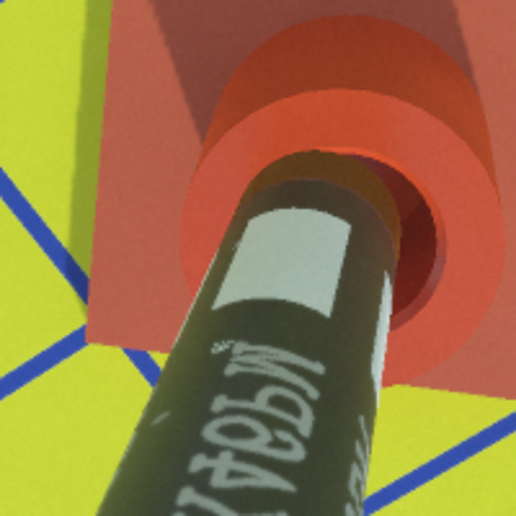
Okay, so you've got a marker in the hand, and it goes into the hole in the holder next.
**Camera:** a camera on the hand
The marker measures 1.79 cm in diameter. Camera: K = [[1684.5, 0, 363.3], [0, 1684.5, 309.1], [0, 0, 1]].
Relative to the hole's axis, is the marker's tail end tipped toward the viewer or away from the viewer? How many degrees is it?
3° toward

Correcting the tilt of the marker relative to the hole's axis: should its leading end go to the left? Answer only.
yes

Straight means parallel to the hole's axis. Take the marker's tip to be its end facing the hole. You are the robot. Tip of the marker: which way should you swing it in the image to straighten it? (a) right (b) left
b

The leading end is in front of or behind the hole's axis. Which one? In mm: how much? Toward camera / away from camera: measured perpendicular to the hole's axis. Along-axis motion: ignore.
5.6 mm in front
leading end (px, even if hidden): (318, 227)
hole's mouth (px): (342, 246)
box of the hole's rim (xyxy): [247, 156, 437, 333]
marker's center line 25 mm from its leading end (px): (295, 308)
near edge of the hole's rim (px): (351, 156)
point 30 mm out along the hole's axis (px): (333, 357)
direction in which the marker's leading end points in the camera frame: [0.06, -0.35, 0.94]

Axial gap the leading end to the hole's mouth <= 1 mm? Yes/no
no
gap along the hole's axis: 9.4 mm
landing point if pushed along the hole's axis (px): (322, 198)
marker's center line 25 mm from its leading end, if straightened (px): (307, 321)
